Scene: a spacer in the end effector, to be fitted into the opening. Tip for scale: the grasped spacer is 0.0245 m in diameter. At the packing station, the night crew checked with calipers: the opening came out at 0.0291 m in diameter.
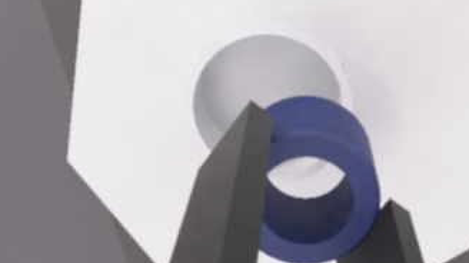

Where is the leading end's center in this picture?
(305, 159)

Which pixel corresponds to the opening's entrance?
(268, 108)

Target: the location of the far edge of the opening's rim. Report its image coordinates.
(265, 177)

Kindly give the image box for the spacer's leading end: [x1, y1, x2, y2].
[239, 95, 371, 218]

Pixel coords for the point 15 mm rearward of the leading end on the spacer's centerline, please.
(306, 193)

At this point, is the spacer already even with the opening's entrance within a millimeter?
no

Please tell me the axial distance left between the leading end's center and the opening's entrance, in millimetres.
10 mm

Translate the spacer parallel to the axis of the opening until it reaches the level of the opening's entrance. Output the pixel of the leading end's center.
(305, 139)

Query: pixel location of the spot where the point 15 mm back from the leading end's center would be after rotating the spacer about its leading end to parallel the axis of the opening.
(306, 193)

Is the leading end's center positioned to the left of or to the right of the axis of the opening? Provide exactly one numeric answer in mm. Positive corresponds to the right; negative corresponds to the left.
8

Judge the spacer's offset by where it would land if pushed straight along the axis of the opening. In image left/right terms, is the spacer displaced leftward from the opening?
No

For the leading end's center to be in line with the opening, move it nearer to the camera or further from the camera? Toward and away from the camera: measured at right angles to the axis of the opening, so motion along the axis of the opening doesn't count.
nearer

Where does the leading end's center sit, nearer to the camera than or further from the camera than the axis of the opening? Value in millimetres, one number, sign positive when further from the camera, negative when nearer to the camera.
6

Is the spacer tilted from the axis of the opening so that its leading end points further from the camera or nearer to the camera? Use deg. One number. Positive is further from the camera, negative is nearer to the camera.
0
